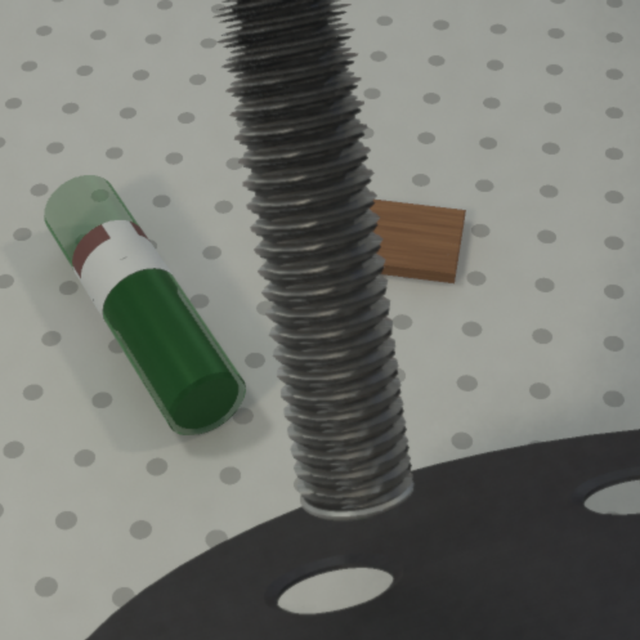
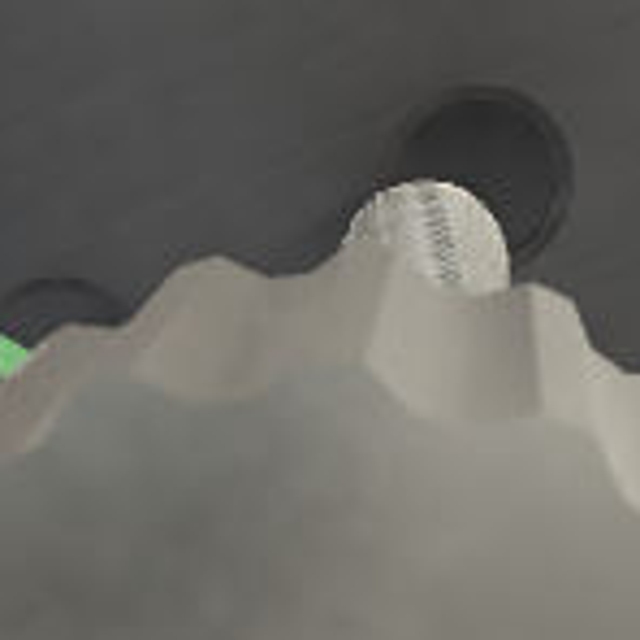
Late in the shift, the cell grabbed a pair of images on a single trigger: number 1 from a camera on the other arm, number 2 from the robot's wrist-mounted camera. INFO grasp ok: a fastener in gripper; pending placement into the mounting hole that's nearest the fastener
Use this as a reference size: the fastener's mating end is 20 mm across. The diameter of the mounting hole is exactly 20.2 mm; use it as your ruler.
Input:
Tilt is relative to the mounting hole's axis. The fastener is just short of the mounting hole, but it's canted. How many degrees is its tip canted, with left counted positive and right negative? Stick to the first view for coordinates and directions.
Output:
+3°

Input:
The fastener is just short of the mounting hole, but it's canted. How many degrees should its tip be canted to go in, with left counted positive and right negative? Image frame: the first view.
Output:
-3°

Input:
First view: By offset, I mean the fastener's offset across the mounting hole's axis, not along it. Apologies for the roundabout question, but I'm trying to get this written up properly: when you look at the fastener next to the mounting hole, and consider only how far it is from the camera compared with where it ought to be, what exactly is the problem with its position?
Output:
It's too far from the camera

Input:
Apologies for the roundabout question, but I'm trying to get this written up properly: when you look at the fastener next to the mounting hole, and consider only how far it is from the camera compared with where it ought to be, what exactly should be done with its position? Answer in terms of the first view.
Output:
Move it closer to the camera

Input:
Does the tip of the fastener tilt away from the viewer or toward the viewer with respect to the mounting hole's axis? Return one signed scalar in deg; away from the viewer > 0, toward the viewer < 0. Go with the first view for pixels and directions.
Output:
+7

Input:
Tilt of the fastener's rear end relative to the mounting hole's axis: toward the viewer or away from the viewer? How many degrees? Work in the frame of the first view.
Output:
toward, 7 degrees
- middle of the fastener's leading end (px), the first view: (357, 496)
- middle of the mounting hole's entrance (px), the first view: (333, 582)
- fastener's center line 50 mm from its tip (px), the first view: (311, 200)
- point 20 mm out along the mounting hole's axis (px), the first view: (307, 471)
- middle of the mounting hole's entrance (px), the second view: (473, 188)
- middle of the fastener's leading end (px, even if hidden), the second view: (424, 265)
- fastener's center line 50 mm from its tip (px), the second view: (398, 398)
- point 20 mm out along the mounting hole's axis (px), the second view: (484, 242)
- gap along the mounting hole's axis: 1.28 cm
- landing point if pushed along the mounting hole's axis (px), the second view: (421, 229)
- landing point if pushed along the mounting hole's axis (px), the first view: (372, 565)

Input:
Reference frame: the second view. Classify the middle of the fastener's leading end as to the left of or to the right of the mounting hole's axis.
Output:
left

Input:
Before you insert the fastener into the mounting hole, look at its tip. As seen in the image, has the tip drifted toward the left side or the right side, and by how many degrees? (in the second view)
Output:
The right side, 3 degrees
